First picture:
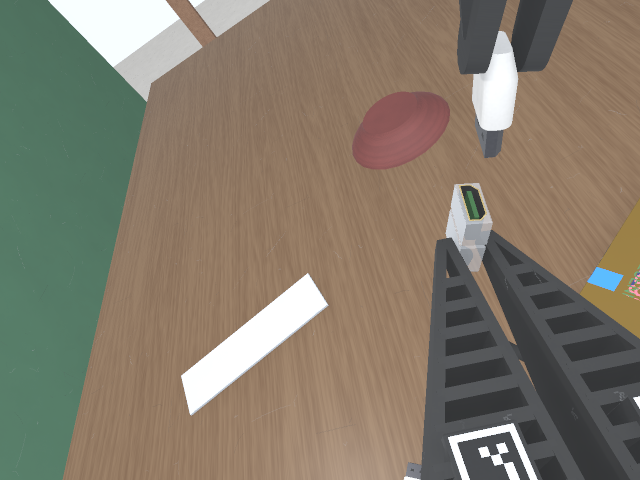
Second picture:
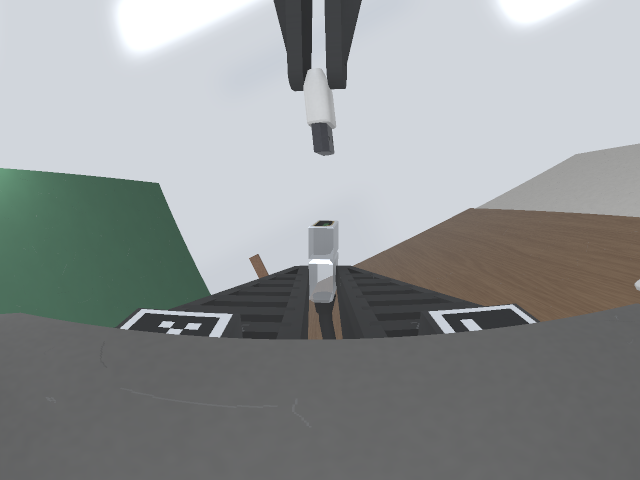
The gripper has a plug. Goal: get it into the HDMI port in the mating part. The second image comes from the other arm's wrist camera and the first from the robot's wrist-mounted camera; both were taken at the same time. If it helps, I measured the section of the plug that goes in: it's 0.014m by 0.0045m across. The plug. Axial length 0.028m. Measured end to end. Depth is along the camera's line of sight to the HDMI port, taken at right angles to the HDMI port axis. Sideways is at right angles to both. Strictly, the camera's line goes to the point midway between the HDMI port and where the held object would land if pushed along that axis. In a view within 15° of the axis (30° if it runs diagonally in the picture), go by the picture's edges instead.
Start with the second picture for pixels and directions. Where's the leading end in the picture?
(325, 153)
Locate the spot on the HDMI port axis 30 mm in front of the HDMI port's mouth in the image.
(325, 131)
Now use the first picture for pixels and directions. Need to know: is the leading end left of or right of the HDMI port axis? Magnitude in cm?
right, 0.01 cm
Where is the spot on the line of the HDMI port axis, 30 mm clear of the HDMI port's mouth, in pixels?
(493, 117)
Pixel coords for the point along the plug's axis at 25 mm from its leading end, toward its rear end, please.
(497, 52)
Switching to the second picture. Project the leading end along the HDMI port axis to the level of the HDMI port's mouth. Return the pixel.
(325, 223)
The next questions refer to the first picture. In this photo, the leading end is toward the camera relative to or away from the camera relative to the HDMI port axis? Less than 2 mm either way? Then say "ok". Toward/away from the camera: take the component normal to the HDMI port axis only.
ok
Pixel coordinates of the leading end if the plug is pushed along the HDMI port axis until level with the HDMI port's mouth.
(473, 201)
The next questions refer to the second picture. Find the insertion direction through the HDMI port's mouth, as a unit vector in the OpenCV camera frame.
[0.00, 0.98, 0.18]
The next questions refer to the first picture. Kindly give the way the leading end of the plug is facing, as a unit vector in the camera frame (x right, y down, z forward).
[0.17, 0.65, 0.74]
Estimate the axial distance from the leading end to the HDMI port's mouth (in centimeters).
2.26 cm
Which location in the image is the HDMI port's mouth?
(473, 201)
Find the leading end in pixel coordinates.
(488, 140)
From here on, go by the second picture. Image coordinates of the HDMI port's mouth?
(324, 223)
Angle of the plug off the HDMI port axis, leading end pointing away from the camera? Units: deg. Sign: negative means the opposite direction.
-0.9
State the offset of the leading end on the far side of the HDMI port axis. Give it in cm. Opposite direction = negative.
0.01
